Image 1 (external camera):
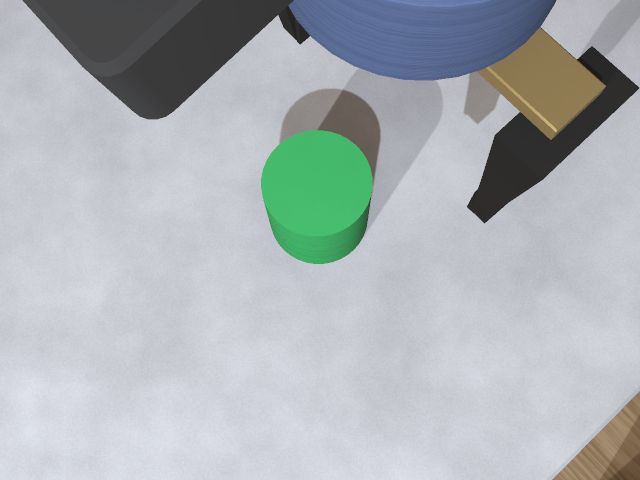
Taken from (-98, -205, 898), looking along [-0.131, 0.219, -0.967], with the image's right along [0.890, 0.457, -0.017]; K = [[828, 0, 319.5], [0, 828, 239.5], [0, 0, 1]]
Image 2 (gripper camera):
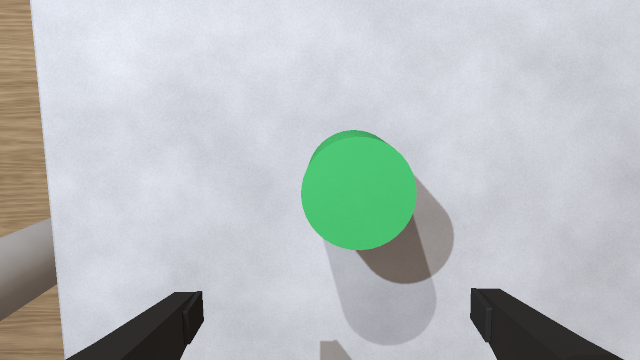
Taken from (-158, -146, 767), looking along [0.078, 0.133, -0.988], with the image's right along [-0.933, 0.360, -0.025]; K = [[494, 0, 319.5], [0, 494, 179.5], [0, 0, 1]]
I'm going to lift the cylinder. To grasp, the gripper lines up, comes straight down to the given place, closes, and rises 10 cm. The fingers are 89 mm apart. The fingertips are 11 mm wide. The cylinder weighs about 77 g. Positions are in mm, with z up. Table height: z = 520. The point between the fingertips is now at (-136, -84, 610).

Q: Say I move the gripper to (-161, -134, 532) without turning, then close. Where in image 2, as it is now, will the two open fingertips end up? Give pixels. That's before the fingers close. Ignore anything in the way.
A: (254, 128) and (442, 125)

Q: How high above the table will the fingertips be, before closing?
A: 12 mm

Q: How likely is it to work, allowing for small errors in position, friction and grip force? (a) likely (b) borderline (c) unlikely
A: c
